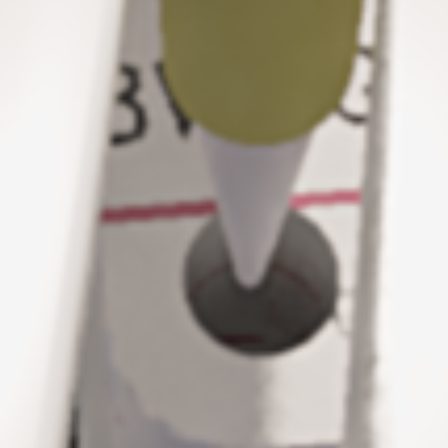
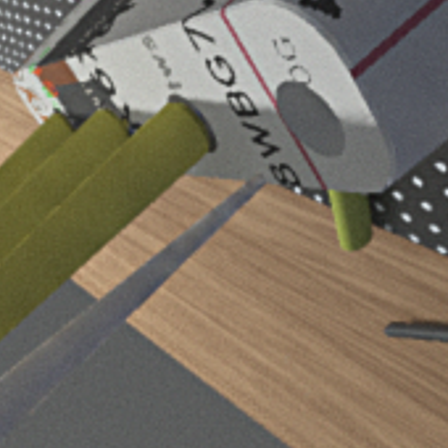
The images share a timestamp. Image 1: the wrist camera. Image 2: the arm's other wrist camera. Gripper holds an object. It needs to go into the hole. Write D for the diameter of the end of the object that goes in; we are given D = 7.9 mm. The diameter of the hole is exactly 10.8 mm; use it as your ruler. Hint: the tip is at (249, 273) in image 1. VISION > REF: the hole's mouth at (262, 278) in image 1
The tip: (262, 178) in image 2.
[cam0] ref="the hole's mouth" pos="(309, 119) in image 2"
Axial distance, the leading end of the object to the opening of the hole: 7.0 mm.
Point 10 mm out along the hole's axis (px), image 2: (229, 190)
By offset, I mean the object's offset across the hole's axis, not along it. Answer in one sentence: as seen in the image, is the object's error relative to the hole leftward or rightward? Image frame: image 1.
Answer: Its error is leftward.
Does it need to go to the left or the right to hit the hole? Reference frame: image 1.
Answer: right
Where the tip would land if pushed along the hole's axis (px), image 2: (320, 128)
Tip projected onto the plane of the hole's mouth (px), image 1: (246, 296)
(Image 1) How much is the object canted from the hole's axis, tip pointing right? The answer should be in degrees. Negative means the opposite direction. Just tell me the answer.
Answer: 1
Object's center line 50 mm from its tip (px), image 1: (260, 39)
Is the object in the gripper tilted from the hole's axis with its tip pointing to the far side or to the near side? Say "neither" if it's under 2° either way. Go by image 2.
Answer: neither
